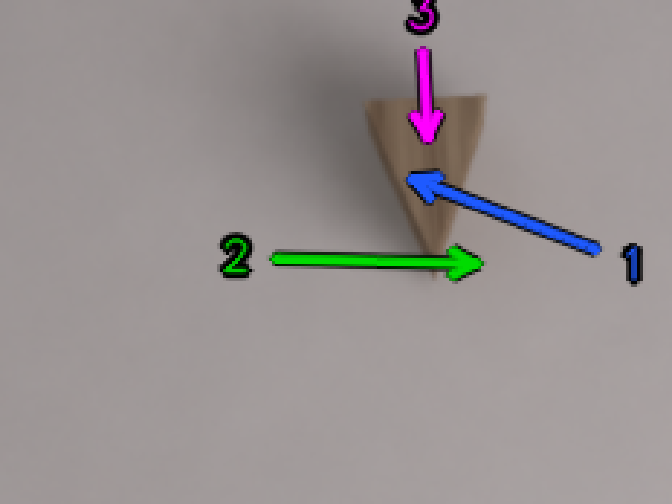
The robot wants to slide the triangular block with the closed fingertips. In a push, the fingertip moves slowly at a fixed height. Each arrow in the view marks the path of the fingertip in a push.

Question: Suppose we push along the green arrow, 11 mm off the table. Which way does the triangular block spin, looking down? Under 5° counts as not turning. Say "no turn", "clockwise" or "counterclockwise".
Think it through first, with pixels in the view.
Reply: The push goes from (276, 258) to (476, 263).
In the view, it goes mostly right.
The center of mass is at (428, 166). Projected to the push's height, it's at (428, 172).
The push's line passes below the center of mass.
Pushing right, below the center of mass, turns it counterclockwise.
Answer: counterclockwise
